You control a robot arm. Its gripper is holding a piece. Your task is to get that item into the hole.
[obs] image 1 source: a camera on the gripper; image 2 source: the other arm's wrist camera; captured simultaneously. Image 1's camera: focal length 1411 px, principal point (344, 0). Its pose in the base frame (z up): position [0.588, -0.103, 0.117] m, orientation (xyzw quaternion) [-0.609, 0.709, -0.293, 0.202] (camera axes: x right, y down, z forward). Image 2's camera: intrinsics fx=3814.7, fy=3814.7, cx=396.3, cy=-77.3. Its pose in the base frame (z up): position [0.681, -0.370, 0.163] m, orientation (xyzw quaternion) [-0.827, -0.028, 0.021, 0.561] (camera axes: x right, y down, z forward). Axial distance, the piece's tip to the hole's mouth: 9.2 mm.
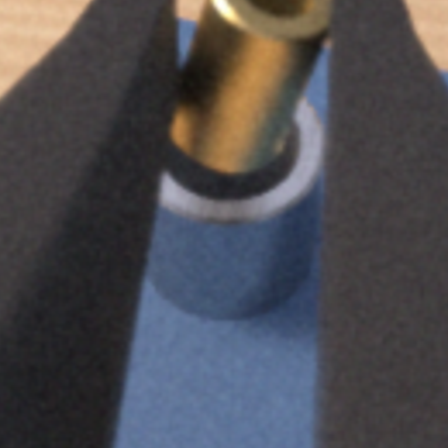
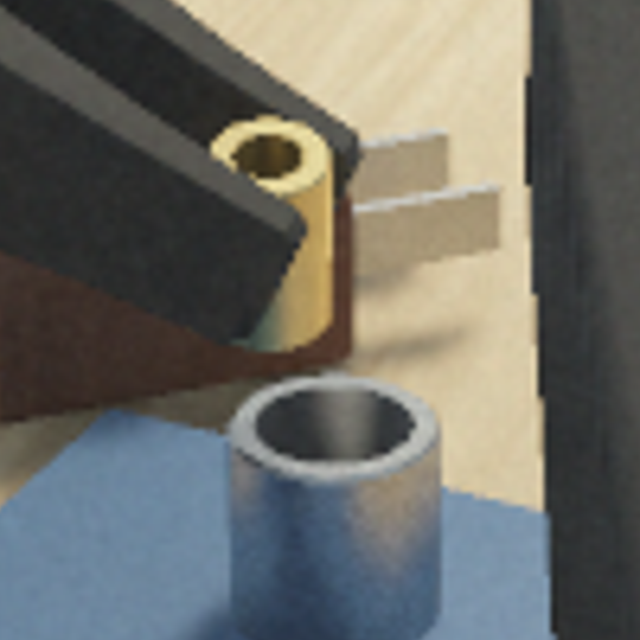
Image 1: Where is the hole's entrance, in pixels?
(229, 140)
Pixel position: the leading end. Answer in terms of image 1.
(226, 123)
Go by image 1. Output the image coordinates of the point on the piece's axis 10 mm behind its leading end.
(259, 37)
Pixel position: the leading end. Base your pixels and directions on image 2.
(269, 310)
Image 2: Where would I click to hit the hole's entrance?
(334, 424)
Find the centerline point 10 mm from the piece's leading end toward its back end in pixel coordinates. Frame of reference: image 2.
(268, 208)
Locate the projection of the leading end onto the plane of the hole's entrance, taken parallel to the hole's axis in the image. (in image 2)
(271, 416)
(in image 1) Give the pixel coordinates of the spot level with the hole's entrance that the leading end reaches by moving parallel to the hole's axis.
(225, 190)
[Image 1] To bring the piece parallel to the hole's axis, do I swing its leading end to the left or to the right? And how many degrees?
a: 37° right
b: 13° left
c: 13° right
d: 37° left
c
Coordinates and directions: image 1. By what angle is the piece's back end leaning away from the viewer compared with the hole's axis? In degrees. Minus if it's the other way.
4
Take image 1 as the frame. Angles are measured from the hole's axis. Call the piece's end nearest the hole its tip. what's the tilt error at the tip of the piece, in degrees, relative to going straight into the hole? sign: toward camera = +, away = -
+4°
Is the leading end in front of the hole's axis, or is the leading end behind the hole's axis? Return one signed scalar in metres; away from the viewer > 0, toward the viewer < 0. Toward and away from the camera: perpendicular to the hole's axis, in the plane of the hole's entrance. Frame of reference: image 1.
-0.005
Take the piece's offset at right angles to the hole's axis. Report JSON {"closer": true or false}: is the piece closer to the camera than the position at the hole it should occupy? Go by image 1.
{"closer": true}
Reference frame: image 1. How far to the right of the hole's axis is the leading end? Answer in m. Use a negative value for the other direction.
0.000
